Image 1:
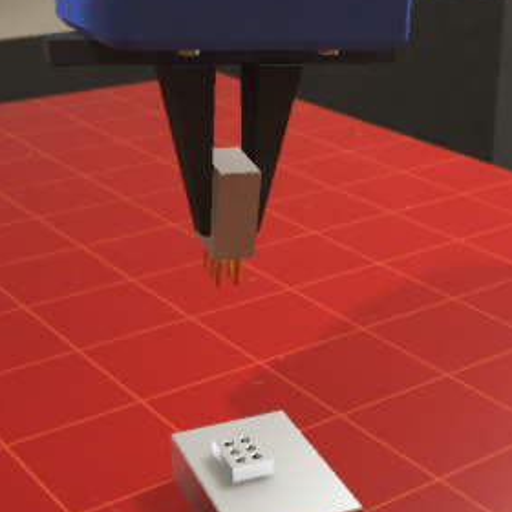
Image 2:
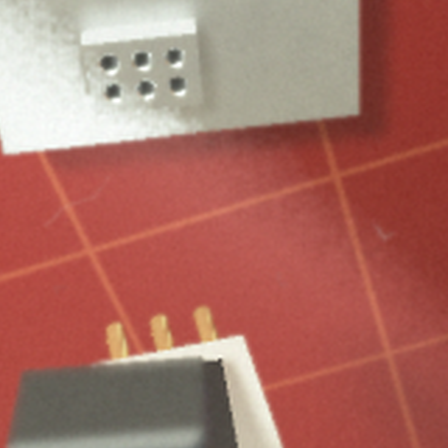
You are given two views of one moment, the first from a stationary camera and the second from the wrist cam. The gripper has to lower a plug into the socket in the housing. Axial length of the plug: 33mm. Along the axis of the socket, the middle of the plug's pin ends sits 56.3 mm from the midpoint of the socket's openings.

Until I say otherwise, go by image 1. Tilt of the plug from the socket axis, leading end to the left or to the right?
Left
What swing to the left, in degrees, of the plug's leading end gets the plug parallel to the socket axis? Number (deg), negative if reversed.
-6
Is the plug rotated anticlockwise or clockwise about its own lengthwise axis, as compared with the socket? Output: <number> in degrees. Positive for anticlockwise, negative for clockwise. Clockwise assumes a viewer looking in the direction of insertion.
0
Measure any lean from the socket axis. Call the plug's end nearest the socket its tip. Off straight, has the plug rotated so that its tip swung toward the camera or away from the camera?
Away from the camera
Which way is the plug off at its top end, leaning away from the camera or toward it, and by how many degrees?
Toward the camera, 5°
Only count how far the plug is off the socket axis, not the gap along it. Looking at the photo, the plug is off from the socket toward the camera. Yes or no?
Yes
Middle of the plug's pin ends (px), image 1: (221, 275)
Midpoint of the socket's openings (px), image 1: (242, 449)
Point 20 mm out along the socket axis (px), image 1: (240, 390)
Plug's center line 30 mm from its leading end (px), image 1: (228, 170)
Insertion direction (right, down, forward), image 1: [-0.01, 0.87, 0.49]
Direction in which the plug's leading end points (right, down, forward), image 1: [-0.13, 0.83, 0.55]
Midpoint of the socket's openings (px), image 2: (143, 75)
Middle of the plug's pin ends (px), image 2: (161, 339)
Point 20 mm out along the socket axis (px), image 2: (148, 143)
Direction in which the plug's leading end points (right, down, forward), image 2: [-0.20, -0.54, 0.82]
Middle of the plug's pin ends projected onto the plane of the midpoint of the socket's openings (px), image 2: (146, 97)
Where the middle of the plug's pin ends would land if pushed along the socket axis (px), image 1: (229, 452)
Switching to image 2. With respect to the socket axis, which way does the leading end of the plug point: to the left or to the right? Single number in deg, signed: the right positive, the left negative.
-6
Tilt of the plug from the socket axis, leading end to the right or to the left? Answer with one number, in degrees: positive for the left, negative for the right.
6
